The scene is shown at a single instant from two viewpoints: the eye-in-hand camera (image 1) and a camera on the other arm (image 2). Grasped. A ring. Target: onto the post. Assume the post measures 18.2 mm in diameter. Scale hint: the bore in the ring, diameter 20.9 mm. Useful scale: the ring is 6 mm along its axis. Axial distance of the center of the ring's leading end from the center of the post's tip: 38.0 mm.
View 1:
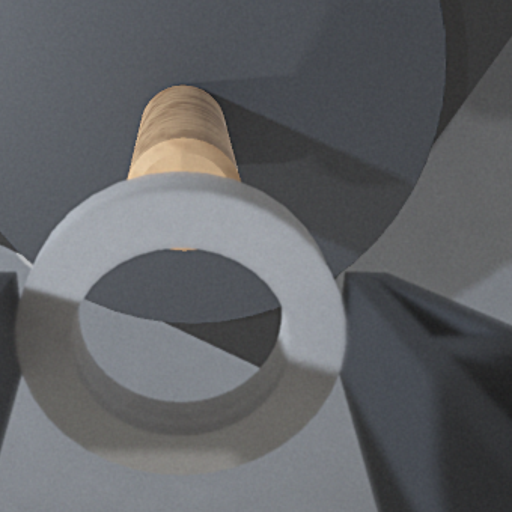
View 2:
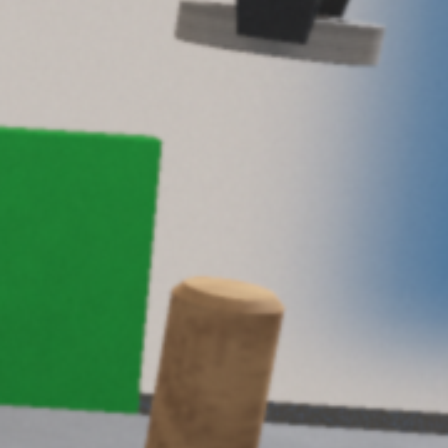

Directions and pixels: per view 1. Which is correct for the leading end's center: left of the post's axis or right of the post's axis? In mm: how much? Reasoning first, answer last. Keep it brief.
Leading end at [180, 319], post at [183, 200]
Gap along the axis ≈ 38.0 mm
Pushed straight on, it lands at [180, 198]
Its miss has a component of 3.3 px left
Scale that way ≈ 6.53 px/mm
Offset = 3.3 / 6.53 = 0.5 mm
=> Left, 0.5 mm
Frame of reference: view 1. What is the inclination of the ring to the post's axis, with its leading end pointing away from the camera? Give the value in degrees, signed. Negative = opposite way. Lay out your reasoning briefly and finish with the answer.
If it were straight, the ring would be seen about 29° from end-on
It's seen about 29° from end-on
Its back end leans 29 - 29 = 0°
=> 0
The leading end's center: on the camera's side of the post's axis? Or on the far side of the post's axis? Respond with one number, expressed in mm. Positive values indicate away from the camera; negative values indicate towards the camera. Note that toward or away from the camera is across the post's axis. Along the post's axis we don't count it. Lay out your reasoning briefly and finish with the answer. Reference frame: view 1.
View 1: leading end at [180, 319], post at [183, 200]
View 2: leading end at [274, 51], post at [229, 288]
Let g be the gap along the axis, d the offset away from view 1's camera, and s the offset to the right in view 1
s ≈ -0.5 mm
In view 1 it looks 12.1 mm out along the axis: 0.32 g + 0.95 d + 0.01 s = 12.1
In view 2 it looks 37.3 mm out along the axis: 0.98 g + 0.03 d - 0.2 s = 37.3
Solving: g = 38.0 mm, d = 0.0 mm
=> 0.0
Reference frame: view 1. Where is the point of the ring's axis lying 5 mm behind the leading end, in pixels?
[180, 344]
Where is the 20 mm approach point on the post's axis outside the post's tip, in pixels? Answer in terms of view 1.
[184, 252]
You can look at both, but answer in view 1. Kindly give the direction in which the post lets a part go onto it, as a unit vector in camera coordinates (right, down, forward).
[0.00, -0.46, 0.89]
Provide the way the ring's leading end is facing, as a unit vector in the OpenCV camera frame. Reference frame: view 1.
[0.00, -0.46, 0.89]
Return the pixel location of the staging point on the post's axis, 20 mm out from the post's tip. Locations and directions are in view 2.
[251, 165]
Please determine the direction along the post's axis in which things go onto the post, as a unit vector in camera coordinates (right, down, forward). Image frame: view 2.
[-0.12, 0.96, 0.25]
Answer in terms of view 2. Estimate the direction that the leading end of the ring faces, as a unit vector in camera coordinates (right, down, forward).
[-0.12, 0.96, 0.25]
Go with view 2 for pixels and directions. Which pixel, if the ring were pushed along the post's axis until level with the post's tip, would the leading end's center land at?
[232, 287]
